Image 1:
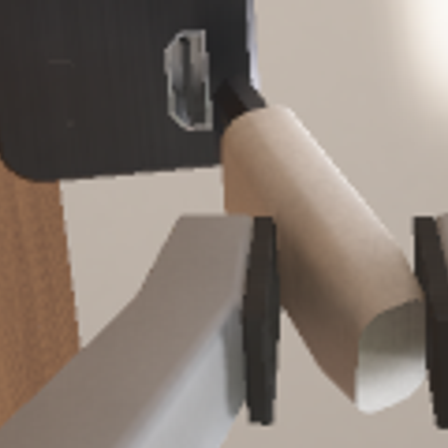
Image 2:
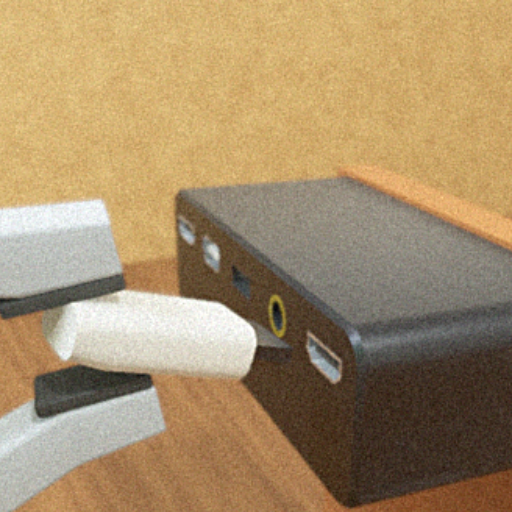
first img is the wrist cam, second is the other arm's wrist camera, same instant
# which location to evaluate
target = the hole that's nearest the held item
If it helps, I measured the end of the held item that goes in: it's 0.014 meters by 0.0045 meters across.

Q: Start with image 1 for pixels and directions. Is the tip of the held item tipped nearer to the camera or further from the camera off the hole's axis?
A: nearer
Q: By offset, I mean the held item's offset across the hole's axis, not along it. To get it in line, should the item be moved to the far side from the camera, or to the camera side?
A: To the camera side, 0.9 mm.
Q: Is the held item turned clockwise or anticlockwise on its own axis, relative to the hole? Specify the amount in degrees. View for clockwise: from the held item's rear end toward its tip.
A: 0°
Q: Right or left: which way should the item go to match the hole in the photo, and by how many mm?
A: Left, 4.8 mm
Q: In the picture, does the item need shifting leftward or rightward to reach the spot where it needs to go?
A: It needs shifting leftward.
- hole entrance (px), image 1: [188, 81]
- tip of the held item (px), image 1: [228, 119]
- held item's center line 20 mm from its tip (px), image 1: [298, 219]
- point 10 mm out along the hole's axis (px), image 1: [191, 114]
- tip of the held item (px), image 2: [270, 345]
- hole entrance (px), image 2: [323, 359]
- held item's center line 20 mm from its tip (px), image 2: [175, 335]
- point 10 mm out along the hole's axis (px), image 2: [275, 367]
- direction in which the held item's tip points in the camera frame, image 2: [0.78, 0.05, 0.63]
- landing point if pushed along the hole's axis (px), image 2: [325, 337]
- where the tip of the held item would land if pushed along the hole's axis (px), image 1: [221, 82]
